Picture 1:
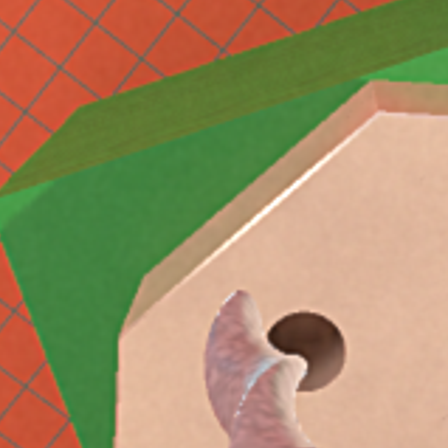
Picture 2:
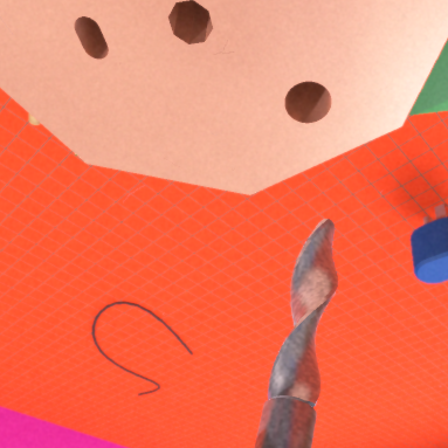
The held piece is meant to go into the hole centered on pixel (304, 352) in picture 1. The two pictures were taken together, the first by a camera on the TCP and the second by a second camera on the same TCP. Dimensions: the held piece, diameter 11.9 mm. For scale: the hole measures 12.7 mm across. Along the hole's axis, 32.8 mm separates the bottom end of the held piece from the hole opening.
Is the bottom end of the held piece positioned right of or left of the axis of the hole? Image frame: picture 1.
Left
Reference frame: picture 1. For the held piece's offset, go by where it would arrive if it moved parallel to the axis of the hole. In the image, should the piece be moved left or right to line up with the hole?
Right
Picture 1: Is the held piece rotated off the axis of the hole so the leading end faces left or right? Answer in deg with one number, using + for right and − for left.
-9
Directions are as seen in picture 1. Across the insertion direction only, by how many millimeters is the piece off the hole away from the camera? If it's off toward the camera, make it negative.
-13.0 mm
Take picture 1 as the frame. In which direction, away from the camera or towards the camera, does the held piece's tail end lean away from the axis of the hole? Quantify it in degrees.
2° towards
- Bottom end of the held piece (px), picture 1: (242, 334)
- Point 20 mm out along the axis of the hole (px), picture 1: (302, 400)
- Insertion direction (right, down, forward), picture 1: [-0.02, -0.17, 0.99]
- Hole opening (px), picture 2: (308, 103)
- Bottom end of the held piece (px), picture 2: (323, 234)
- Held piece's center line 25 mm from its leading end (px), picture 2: (309, 310)
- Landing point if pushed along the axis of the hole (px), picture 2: (322, 148)
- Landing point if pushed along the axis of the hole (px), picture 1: (254, 263)
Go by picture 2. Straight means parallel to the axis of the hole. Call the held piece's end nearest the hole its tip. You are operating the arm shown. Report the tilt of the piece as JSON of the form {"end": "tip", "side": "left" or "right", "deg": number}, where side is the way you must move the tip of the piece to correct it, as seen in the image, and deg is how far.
{"end": "tip", "side": "left", "deg": 9}
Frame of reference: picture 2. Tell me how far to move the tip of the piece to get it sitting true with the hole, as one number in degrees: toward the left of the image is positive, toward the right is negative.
9°
